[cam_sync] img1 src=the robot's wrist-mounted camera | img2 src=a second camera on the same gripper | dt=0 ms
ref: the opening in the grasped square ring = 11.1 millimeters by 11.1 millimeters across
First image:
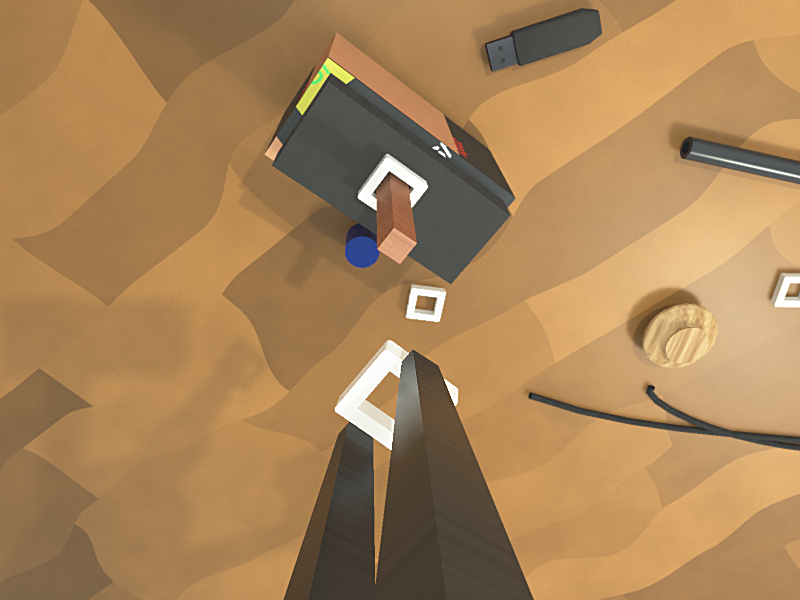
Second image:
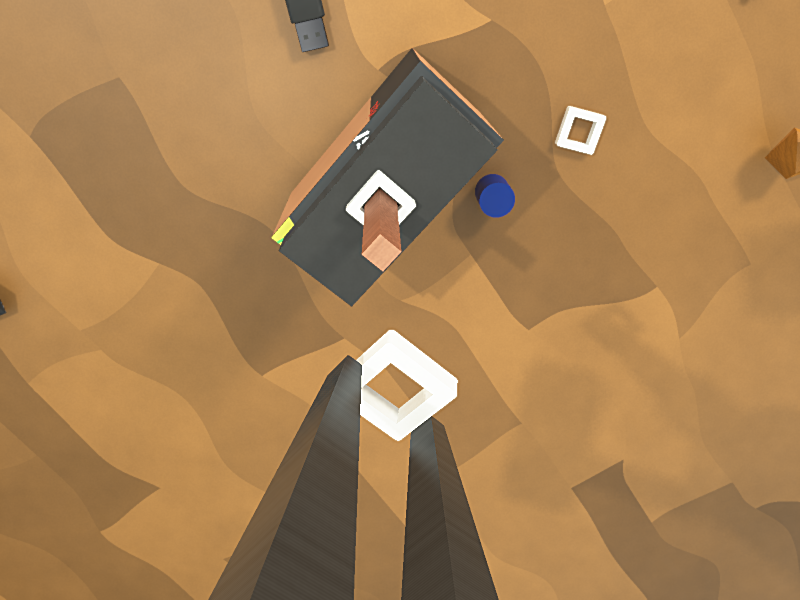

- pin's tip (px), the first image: (397, 246)
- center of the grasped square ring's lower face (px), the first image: (398, 393)
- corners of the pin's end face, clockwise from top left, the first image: (394, 227), (416, 243), (400, 264), (377, 249)
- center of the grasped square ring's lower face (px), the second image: (396, 379)
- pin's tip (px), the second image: (381, 253)
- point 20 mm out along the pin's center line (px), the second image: (381, 279)
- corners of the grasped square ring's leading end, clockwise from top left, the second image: (334, 378), (391, 327), (459, 379), (400, 426)
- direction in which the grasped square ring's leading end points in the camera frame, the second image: [0.09, -0.54, 0.84]
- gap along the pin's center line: 67.5 mm
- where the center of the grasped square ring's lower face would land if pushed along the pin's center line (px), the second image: (390, 260)
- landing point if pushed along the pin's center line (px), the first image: (390, 255)
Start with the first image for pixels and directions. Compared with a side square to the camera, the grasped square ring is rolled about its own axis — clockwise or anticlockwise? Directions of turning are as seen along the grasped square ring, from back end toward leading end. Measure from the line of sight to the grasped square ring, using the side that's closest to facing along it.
clockwise
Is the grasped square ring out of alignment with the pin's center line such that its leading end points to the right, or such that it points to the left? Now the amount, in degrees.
8 degrees right
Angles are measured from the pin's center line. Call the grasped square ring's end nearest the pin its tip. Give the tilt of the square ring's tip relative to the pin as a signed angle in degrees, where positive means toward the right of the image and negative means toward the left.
+8°
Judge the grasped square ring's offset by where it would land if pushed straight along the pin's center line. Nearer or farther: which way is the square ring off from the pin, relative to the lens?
Farther
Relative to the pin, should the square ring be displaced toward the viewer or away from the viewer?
Toward the viewer
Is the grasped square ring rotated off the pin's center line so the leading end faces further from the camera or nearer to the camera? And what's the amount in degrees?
7 degrees further
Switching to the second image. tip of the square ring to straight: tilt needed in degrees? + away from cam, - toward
+8°
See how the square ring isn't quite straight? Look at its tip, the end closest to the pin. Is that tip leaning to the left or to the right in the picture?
Right
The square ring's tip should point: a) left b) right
a
